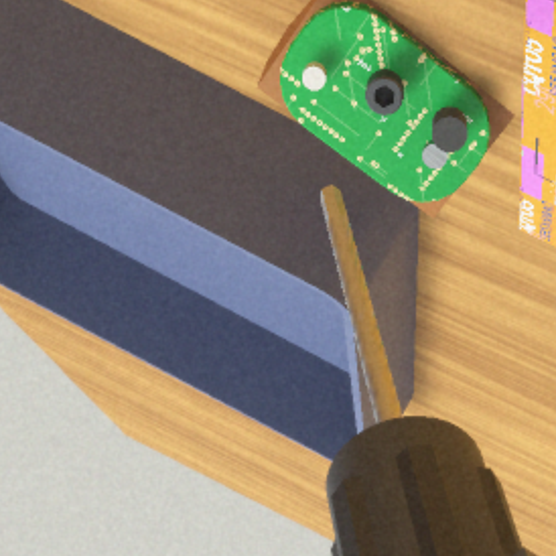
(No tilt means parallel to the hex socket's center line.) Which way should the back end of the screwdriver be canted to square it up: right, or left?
It should be canted left.
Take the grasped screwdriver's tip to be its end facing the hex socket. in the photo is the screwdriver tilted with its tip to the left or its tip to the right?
left
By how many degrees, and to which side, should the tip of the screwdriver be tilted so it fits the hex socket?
12° to the right
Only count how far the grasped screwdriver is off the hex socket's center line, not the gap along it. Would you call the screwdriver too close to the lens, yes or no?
No
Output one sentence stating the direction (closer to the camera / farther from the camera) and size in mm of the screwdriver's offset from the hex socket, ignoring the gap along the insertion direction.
The screwdriver is 6.0 mm farther from the camera.
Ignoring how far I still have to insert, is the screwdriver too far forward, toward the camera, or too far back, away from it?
It's too far back.
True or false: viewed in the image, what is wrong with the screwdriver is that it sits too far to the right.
False
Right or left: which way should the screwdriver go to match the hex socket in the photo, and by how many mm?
Right, 7.0 mm
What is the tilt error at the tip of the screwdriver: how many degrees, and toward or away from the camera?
7° toward the camera
